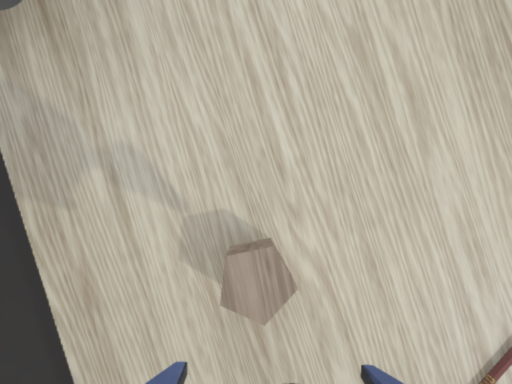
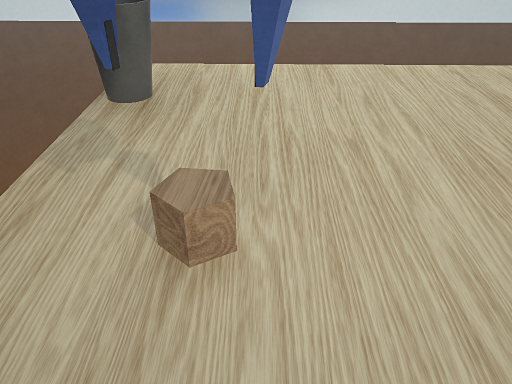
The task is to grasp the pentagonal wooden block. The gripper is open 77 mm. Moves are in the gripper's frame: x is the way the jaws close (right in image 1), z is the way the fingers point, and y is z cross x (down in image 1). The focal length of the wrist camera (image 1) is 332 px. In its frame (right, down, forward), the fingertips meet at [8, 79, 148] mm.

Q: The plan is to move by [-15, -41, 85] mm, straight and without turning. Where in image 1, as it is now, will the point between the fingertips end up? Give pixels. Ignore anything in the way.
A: [247, 245]

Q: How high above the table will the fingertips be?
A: 32 mm

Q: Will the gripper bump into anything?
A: No.

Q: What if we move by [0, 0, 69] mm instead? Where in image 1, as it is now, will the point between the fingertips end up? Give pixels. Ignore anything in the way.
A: [268, 312]

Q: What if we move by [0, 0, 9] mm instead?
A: [273, 359]

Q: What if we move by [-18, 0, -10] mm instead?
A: [231, 381]
